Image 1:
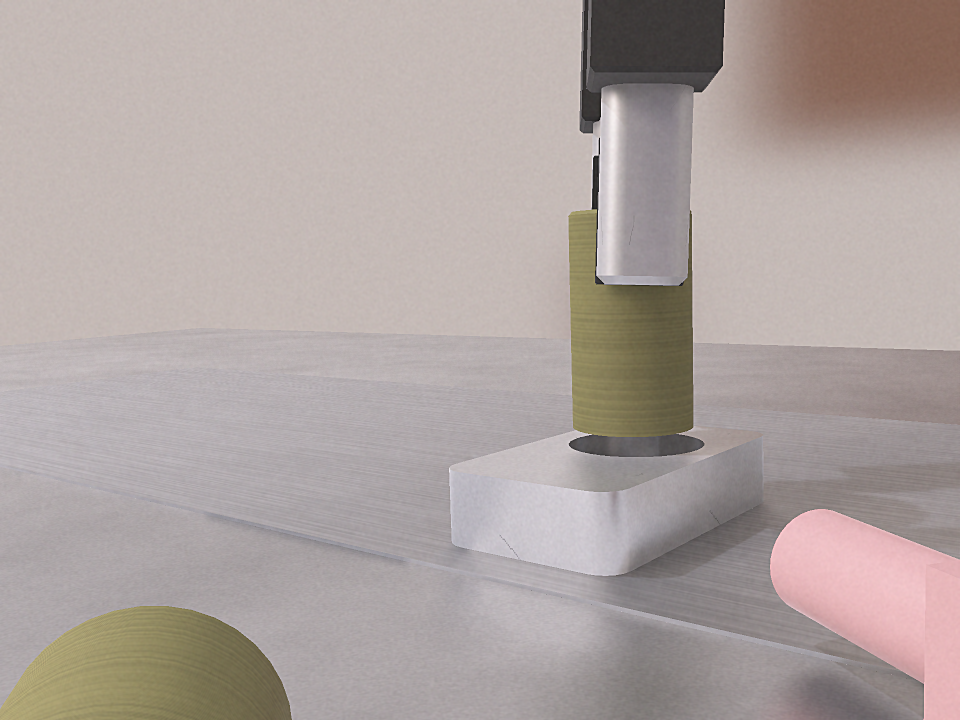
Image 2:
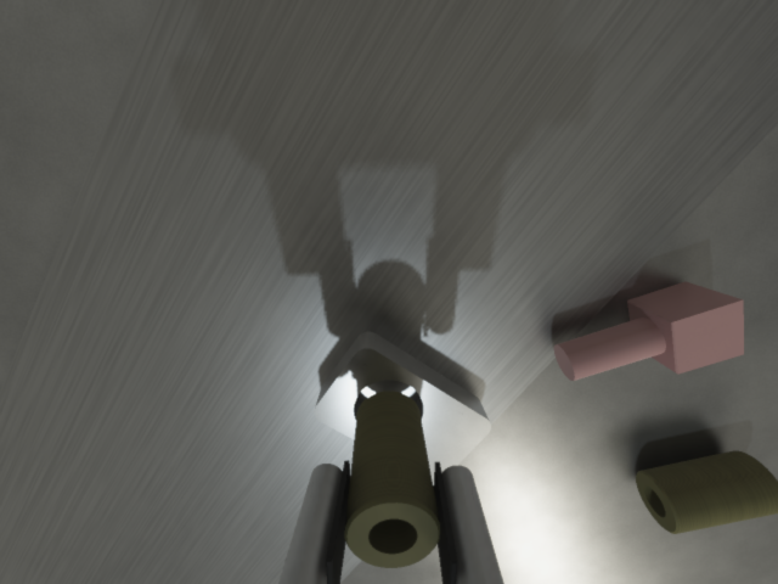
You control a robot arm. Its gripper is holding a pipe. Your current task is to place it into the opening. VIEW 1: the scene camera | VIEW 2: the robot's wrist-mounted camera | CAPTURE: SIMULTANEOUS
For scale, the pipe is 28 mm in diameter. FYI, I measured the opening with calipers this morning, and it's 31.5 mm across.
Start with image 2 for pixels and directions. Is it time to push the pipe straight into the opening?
Yes. It's lined up and straight, so guide it straight in.
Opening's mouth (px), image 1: (635, 443)
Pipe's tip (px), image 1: (632, 425)
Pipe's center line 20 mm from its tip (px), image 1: (631, 340)
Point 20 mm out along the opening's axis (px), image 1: (634, 358)
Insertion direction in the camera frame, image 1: [0.03, 0.99, 0.10]
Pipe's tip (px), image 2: (388, 418)
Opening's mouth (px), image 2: (388, 410)
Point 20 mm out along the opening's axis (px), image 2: (389, 444)
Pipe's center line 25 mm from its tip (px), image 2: (390, 465)
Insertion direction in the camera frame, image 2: [-0.02, -0.31, 0.95]
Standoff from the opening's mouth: 4 mm
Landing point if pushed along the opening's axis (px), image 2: (388, 412)
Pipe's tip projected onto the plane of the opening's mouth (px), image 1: (632, 443)
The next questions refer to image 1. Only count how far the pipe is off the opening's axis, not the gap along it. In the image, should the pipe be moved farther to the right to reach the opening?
Yes
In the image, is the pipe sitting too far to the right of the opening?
No
